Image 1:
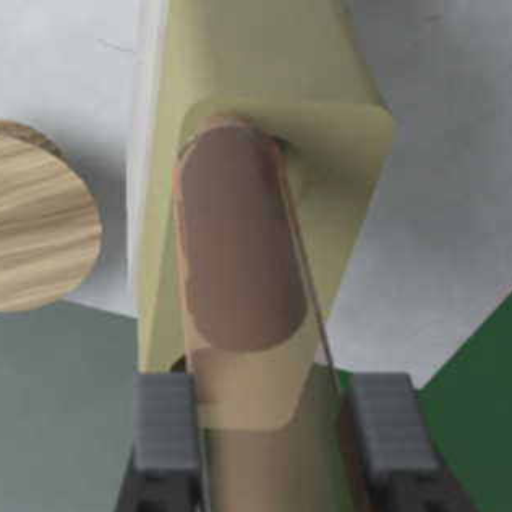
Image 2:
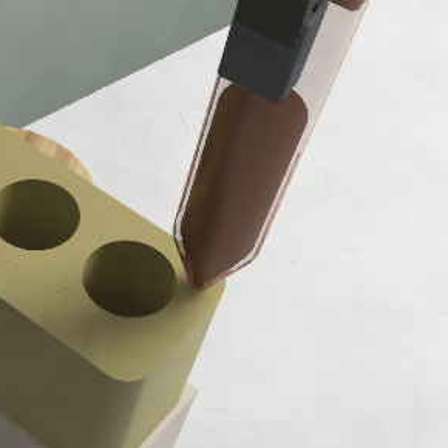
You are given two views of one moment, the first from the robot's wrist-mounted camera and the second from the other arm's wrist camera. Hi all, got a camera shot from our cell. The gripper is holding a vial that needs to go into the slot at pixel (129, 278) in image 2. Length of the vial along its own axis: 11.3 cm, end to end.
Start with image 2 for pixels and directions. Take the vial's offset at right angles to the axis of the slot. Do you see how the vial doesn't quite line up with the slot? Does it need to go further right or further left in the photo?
It needs to go further left.
